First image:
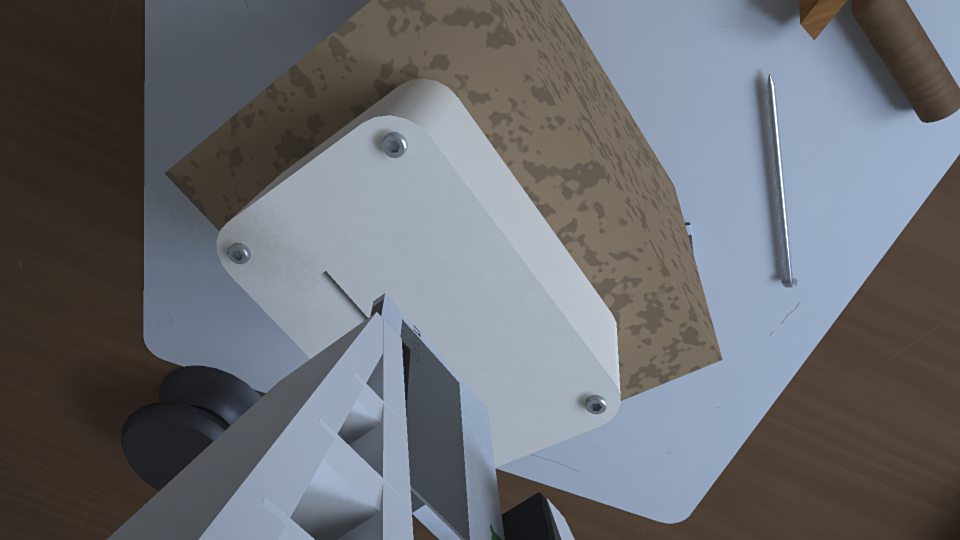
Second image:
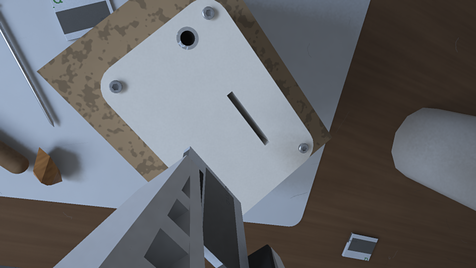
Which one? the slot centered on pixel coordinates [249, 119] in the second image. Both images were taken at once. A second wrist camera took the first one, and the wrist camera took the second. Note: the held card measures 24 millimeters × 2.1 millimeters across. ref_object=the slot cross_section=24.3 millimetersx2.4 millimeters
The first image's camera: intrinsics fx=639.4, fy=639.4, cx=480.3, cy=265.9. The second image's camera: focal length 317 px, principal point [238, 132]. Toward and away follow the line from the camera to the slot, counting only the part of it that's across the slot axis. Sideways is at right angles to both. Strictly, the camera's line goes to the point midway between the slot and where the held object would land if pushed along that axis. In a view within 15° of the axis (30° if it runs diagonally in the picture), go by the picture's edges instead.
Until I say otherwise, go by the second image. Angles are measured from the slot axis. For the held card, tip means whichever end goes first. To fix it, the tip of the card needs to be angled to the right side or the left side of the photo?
It needs to be angled to the left side.
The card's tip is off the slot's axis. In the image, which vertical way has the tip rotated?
Up
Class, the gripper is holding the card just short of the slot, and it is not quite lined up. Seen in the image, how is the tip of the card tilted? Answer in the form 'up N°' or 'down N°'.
up 8°
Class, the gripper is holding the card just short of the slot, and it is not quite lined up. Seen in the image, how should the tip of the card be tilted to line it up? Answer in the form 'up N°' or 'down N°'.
down 8°
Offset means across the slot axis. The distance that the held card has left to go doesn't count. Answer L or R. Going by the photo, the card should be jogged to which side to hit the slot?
R
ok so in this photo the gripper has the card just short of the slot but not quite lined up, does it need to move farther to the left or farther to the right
farther to the right
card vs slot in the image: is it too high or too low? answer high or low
low
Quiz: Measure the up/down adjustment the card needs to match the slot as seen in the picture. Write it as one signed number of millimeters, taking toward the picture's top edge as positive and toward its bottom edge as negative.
+11.7 mm
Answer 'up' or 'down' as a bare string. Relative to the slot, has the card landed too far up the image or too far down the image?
down
